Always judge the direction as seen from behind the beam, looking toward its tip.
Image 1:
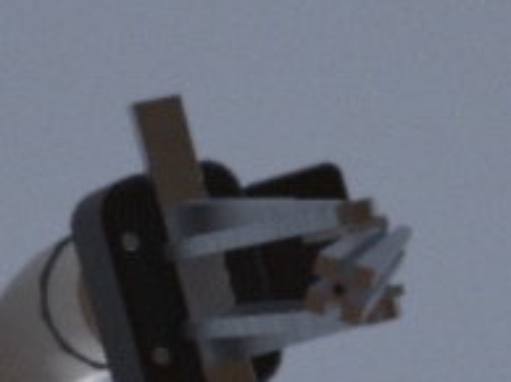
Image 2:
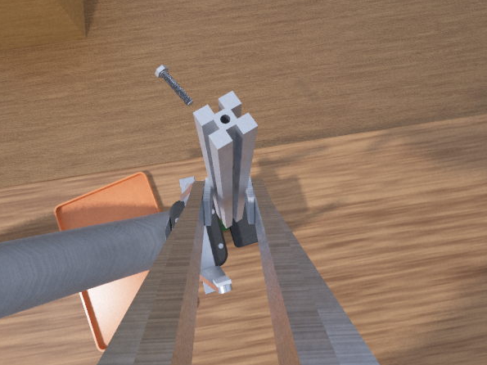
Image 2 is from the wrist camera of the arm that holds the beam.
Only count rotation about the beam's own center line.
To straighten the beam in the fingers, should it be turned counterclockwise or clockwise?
Clockwise
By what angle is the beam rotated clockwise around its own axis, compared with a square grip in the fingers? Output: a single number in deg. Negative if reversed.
-30
